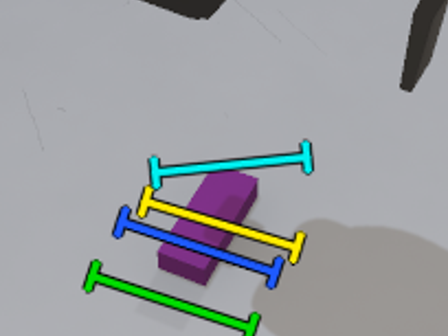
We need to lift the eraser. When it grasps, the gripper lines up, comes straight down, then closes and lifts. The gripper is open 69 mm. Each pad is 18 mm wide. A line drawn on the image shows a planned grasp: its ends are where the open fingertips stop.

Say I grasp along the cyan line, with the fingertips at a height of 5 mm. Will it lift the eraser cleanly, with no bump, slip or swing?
No
